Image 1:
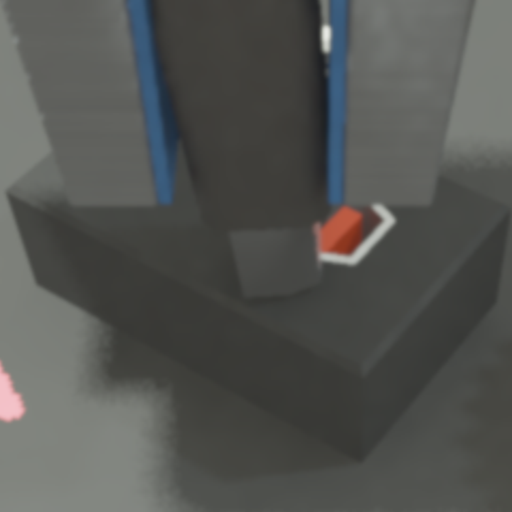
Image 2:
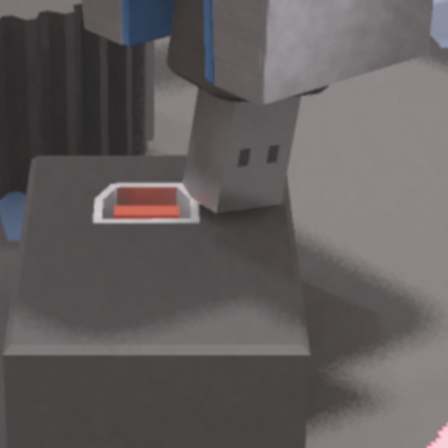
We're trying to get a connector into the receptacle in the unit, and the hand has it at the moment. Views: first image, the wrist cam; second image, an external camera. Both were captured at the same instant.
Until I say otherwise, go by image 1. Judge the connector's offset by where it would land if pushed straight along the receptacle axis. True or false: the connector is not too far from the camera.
True

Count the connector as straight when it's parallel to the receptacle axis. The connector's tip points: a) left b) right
b

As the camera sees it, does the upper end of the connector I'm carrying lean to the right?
No

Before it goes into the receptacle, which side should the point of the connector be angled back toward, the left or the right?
It should be angled back toward the left.

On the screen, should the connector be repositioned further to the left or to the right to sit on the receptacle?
It should be repositioned further to the right.

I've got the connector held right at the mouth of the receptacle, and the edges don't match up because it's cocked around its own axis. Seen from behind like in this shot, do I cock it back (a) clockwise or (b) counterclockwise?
a

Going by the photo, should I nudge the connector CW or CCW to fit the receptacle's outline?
Nudge it 35° CW.

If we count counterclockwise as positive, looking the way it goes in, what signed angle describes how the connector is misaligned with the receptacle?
35°

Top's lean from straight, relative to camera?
8° toward the camera.

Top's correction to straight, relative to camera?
8° away from the camera.
